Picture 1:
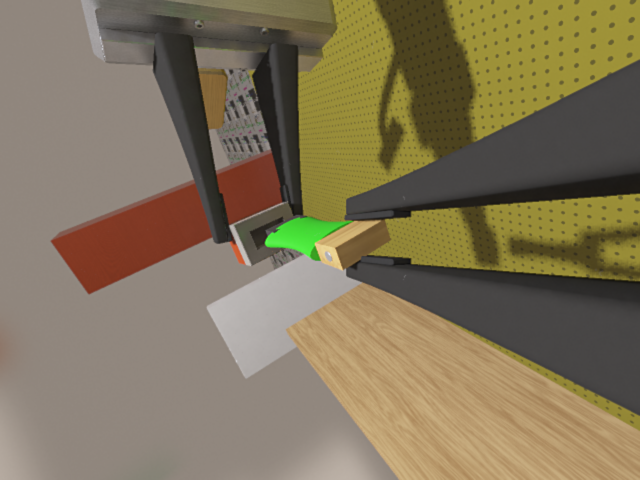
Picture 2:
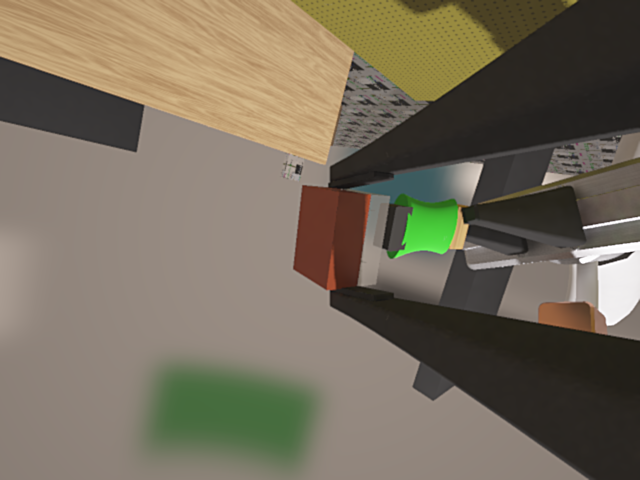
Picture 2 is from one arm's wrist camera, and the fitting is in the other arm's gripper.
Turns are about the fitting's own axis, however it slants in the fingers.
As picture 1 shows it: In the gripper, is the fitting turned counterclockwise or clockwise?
Counterclockwise
